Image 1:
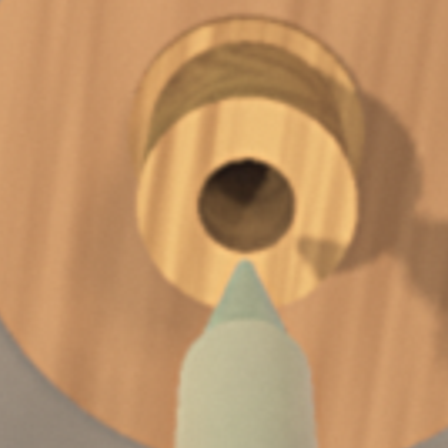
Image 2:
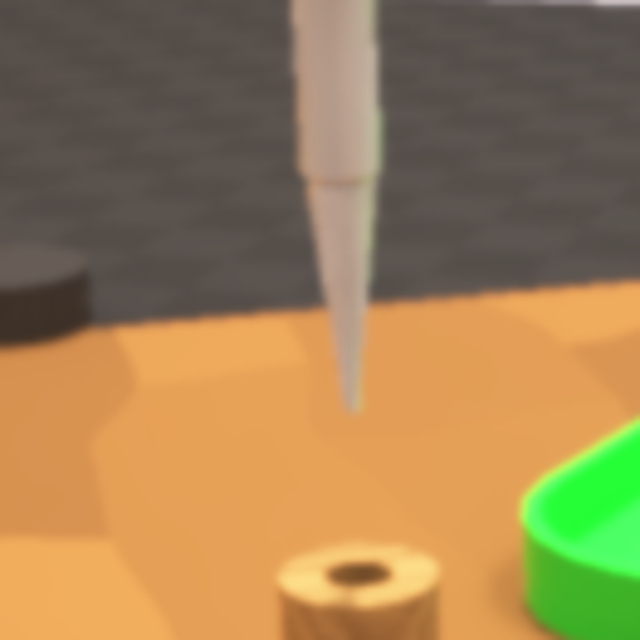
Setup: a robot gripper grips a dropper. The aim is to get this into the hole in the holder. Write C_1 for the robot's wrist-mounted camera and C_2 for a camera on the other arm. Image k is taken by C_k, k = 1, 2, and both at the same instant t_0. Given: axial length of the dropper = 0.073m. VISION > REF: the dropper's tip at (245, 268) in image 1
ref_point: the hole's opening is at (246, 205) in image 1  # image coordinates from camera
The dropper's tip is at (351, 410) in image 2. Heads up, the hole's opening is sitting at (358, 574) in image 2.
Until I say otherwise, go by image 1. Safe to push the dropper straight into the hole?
Yes. It's lined up and straight, so guide it straight in.

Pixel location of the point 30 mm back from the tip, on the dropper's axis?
(245, 392)

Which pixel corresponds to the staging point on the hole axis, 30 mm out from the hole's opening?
(247, 304)

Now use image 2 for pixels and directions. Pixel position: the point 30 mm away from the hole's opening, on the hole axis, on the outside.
(348, 326)

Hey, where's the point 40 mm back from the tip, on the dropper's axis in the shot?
(335, 58)

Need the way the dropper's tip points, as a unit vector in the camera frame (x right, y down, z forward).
[0.00, 0.93, 0.36]

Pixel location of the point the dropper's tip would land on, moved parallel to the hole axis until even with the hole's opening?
(358, 573)

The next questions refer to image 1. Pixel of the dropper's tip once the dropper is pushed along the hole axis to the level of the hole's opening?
(244, 205)
